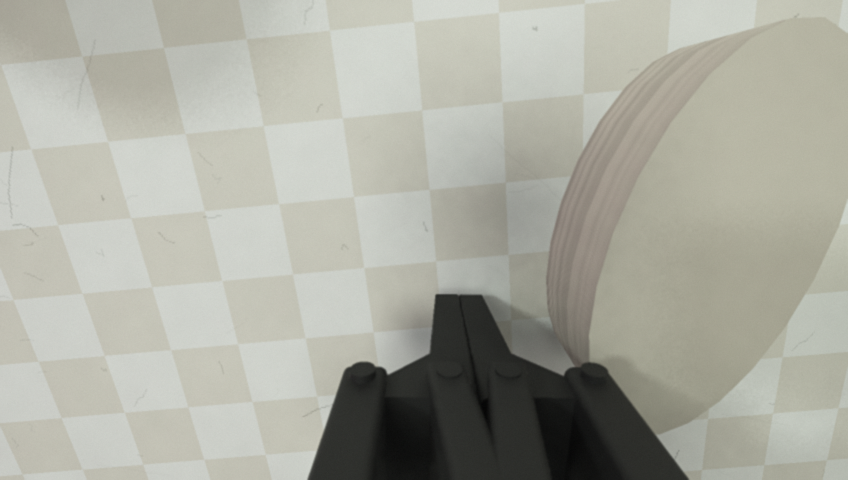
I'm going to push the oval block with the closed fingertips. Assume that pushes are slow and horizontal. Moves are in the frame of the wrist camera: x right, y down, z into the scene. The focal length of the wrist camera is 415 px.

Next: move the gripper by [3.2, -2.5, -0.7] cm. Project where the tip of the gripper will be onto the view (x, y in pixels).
[585, 240]

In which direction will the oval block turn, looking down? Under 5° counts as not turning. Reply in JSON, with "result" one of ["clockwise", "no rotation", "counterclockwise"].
{"result": "no rotation"}
